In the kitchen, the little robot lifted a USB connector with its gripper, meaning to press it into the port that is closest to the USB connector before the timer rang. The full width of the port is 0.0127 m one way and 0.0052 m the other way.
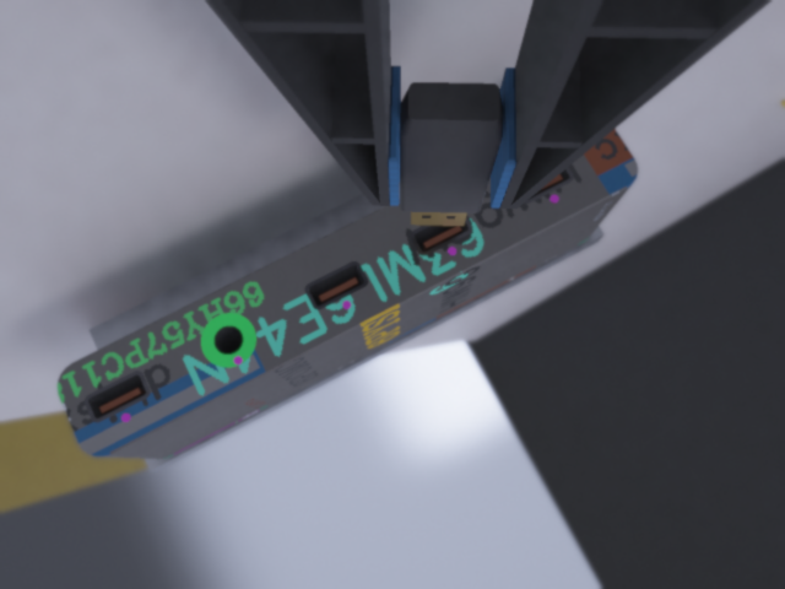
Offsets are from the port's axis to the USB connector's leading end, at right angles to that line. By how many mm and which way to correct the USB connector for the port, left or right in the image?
1.4 mm right

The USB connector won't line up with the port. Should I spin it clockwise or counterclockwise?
Spin it 29° counterclockwise.

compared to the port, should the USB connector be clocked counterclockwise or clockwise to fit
counterclockwise

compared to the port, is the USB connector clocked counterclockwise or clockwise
clockwise
